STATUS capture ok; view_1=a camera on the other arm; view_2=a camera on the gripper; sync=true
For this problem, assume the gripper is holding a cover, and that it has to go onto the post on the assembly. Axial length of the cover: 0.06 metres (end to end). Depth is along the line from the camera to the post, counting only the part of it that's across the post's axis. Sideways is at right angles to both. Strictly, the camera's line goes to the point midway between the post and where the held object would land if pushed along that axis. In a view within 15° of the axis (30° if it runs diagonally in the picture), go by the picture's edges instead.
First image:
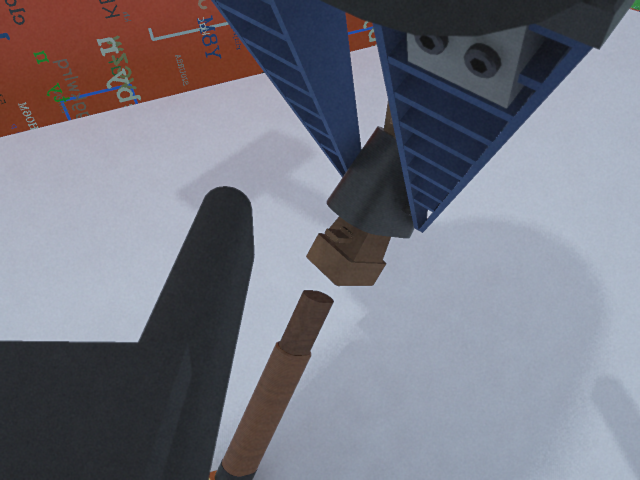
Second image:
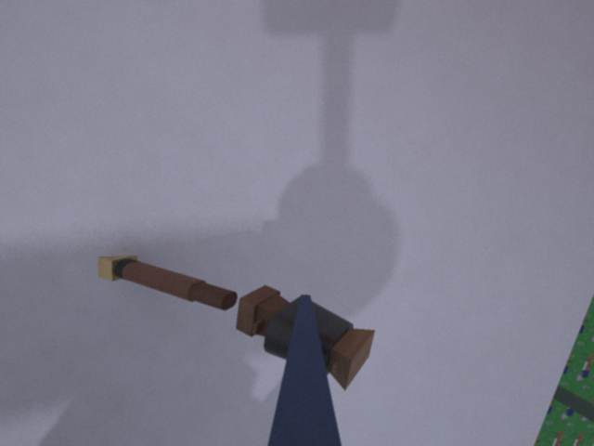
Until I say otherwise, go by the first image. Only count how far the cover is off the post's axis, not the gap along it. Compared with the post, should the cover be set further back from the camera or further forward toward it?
Further forward
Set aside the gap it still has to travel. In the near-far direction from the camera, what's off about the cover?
It's too far from the camera.
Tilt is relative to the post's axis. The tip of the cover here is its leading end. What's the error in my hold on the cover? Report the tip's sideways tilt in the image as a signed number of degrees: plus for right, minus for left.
-4°
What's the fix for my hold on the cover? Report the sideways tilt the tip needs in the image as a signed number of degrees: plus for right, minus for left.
4°
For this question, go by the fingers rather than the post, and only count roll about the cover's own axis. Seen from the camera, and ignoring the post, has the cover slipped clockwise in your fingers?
Yes
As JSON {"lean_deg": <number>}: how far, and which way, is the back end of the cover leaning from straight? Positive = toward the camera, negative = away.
{"lean_deg": 6}
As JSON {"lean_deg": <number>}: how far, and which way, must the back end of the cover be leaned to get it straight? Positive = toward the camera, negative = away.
{"lean_deg": -6}
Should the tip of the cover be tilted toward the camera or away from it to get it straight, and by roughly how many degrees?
Toward the camera, 6°
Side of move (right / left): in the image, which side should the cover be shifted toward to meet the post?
Left
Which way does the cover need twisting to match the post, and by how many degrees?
Clockwise, 3°
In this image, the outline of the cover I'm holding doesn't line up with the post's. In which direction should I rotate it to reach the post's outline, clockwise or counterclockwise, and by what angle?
Clockwise, 3°.
